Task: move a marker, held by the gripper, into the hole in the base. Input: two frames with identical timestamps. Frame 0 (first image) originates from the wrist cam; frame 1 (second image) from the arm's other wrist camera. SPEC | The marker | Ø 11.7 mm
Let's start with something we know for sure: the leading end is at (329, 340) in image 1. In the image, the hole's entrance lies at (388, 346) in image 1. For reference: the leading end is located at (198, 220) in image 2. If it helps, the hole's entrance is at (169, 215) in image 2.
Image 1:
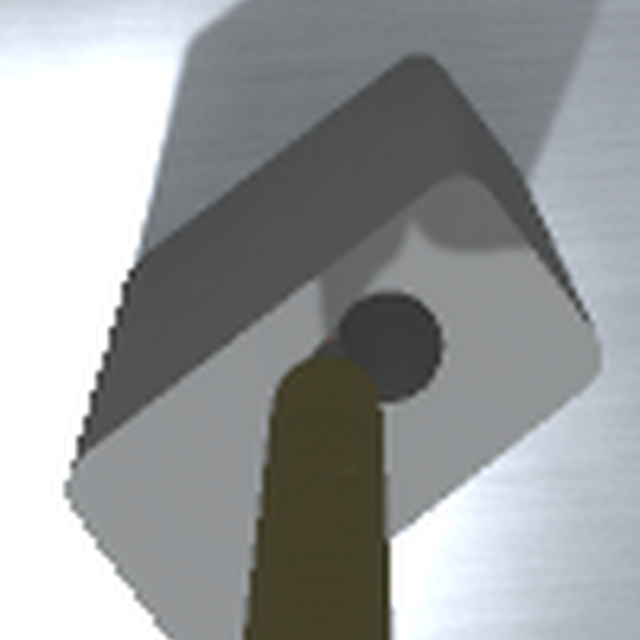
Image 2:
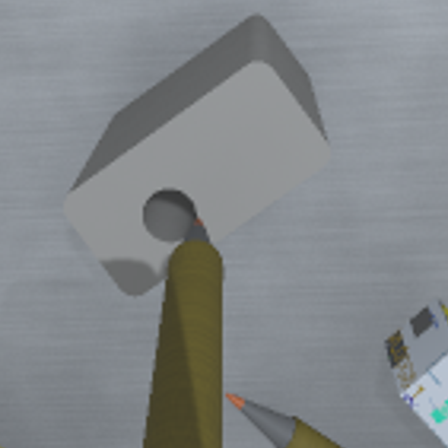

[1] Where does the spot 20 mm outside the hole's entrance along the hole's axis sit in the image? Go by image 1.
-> (398, 417)

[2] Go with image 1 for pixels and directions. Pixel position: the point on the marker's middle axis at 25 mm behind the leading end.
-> (326, 420)

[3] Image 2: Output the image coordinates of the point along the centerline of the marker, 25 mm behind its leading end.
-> (195, 272)

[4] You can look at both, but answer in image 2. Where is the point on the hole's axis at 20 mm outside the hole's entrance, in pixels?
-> (160, 251)

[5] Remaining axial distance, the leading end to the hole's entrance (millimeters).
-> 0 mm

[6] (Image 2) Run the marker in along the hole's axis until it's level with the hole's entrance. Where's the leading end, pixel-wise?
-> (199, 220)

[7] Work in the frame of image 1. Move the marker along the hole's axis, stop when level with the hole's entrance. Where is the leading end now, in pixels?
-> (329, 339)

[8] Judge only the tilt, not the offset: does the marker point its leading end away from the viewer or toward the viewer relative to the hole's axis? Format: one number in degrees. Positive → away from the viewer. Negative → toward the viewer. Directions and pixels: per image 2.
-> -2

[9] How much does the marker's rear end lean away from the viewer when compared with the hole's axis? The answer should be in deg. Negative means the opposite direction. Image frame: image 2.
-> 2

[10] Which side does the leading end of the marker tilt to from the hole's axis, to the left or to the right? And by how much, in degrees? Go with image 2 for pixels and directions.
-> 2° left

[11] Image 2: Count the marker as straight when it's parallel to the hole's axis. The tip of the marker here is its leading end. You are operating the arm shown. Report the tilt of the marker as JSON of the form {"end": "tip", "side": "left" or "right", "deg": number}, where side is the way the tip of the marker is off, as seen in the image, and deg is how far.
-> {"end": "tip", "side": "left", "deg": 2}
